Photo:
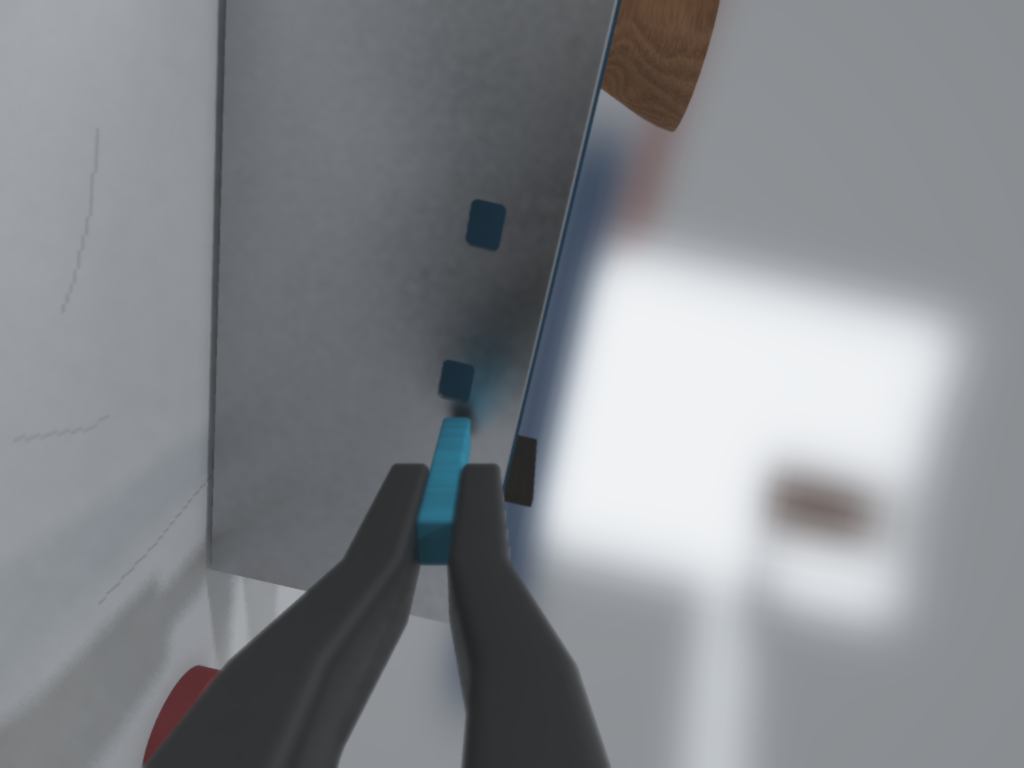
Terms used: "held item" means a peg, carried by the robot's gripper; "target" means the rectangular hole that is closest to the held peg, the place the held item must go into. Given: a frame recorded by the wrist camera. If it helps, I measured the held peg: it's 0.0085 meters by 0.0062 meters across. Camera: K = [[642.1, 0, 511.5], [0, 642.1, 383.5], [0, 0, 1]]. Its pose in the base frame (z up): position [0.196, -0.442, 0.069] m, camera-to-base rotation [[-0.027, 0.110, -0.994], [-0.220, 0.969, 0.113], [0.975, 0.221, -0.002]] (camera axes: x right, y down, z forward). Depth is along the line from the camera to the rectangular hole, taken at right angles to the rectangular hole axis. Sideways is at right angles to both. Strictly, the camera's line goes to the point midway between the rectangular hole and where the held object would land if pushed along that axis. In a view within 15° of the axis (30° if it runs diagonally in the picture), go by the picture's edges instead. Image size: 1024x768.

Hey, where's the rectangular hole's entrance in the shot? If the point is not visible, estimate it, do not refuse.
[455, 381]

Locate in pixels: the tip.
[457, 434]

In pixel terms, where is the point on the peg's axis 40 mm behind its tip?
[437, 530]

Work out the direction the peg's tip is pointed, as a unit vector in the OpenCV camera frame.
[0.00, -0.33, 0.94]

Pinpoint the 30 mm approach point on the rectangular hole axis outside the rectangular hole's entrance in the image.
[428, 443]

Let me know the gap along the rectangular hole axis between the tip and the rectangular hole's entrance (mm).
3.5 mm

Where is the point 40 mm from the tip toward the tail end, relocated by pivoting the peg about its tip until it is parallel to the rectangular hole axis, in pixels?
[417, 541]

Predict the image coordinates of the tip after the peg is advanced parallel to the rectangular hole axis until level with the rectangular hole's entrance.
[459, 427]

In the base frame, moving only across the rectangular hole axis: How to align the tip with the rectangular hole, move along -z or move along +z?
-z

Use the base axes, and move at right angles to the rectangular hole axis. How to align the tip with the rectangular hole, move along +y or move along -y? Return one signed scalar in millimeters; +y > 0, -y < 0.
-10.6

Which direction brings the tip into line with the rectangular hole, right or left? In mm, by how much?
Left, 4.7 mm

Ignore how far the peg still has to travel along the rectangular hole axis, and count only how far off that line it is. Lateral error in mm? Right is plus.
4.7 mm

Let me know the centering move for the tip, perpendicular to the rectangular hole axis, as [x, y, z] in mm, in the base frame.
[3.1, -10.6, -2.8]

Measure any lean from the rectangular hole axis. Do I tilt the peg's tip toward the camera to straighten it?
Yes.

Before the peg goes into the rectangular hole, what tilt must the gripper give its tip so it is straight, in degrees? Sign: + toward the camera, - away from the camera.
+4.7°

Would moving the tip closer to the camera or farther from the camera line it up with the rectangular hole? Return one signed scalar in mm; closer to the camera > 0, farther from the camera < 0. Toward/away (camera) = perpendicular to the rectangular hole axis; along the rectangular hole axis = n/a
+10.4

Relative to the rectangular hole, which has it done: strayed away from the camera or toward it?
away

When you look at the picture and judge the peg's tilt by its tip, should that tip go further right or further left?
The tip should go further right.

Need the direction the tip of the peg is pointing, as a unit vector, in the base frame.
[-0.97, -0.21, -0.07]

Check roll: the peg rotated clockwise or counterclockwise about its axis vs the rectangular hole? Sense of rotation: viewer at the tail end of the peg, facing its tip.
Counterclockwise
